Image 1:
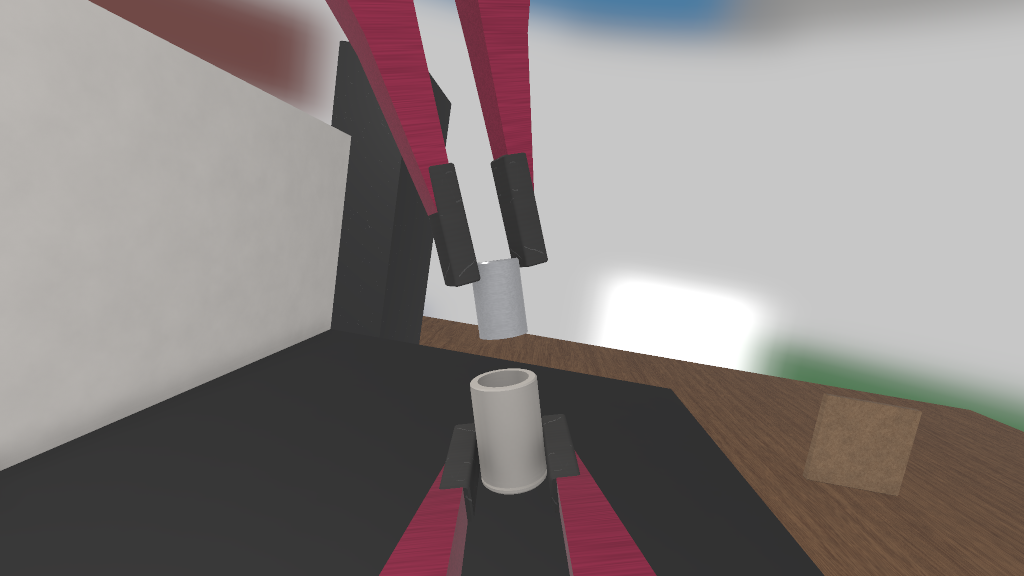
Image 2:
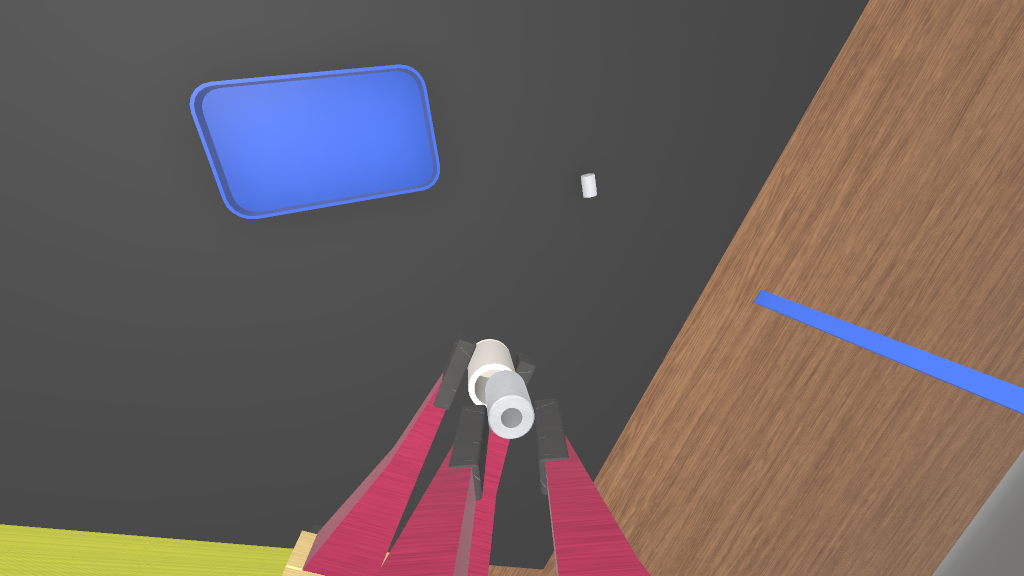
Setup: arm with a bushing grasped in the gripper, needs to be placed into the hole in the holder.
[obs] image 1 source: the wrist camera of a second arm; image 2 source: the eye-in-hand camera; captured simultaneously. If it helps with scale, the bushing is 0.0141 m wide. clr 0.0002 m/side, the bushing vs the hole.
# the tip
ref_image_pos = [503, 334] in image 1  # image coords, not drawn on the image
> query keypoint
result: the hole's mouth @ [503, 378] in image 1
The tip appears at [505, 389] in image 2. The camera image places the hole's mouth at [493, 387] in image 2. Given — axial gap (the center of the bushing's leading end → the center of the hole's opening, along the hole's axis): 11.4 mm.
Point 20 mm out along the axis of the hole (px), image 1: [495, 308]
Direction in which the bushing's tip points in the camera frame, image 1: [0.13, 0.99, 0.07]
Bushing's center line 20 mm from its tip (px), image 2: [511, 415]
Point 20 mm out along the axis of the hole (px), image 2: [497, 413]
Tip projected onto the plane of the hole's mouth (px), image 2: [502, 376]
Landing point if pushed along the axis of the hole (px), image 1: [508, 372]
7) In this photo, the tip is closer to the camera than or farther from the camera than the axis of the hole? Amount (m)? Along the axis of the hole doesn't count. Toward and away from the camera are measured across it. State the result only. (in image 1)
Farther, 0.0054 m
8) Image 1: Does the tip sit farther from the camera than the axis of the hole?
Yes
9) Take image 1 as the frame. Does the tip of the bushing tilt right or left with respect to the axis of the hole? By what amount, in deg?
Right, 1 degree
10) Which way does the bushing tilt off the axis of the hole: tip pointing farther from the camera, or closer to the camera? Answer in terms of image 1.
Closer
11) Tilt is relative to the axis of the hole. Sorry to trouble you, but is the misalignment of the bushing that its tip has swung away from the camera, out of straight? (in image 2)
Yes
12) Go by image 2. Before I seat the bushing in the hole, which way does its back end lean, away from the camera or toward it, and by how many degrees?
Toward the camera, by 2 degrees.
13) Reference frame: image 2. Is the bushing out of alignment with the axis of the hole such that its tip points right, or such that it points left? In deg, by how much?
0 degrees
